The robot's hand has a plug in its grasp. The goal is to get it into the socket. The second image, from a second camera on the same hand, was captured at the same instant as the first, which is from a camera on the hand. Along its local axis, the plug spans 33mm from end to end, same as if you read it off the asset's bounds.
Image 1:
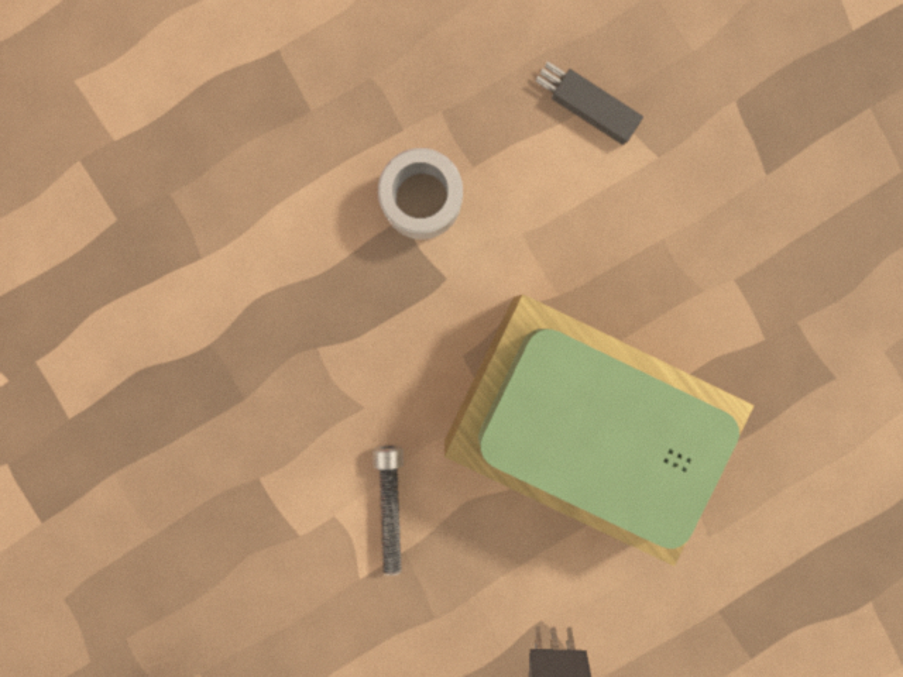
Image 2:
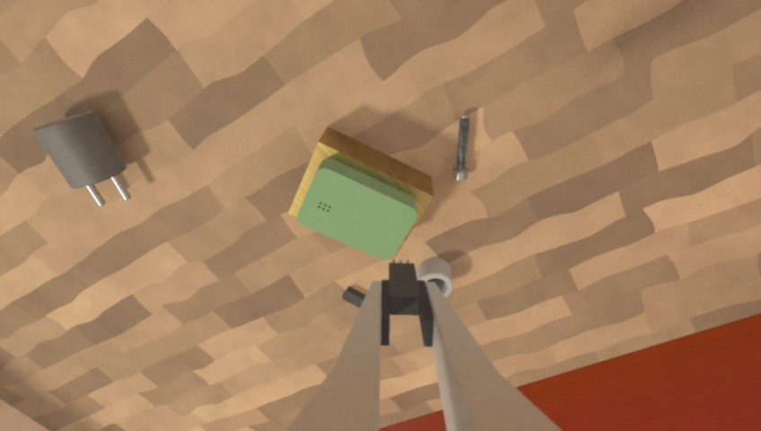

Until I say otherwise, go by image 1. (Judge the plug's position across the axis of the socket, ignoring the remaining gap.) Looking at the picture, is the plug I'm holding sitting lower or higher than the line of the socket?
lower
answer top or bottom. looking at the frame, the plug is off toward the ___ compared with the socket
bottom
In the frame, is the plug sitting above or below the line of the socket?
Below
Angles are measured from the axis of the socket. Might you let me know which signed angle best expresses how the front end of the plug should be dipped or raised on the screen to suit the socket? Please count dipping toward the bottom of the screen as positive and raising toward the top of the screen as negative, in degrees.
+16°
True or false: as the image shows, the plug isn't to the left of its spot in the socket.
False
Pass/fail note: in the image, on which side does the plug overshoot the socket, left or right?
Left
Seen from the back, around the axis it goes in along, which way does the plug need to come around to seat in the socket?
Clockwise
